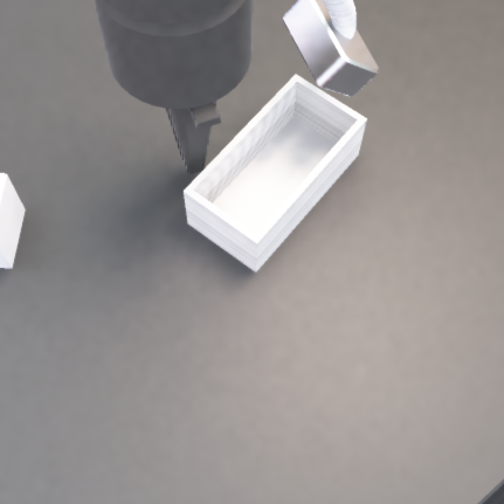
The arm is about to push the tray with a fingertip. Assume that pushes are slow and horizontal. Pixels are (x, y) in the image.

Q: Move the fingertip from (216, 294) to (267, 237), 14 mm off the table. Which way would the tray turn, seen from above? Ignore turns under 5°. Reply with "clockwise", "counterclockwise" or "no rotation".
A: counterclockwise
